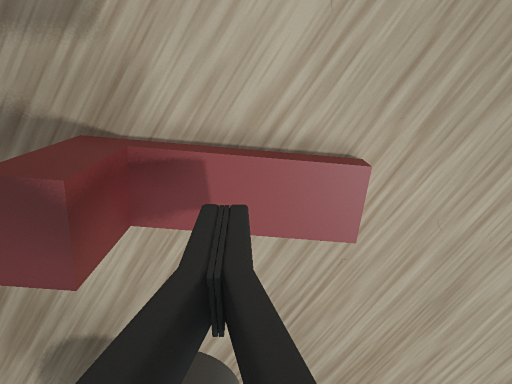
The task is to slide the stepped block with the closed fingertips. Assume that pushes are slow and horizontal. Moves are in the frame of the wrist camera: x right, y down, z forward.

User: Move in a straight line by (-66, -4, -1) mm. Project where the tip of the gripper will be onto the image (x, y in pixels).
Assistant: (29, 221)

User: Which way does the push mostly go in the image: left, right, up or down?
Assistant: left

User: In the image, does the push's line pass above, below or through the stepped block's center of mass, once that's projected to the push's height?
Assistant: Through it

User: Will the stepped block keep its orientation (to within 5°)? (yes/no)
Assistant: yes

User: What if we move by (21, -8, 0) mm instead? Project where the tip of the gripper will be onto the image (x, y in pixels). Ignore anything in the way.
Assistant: (289, 209)
